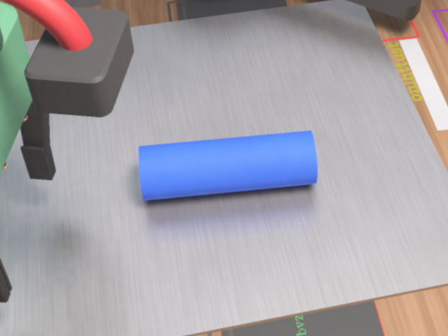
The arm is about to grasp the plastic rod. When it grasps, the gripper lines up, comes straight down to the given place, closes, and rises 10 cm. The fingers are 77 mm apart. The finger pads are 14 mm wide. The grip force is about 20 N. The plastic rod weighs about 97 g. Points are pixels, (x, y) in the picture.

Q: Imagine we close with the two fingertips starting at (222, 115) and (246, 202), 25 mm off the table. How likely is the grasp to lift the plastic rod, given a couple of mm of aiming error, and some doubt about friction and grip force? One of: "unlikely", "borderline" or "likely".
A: borderline
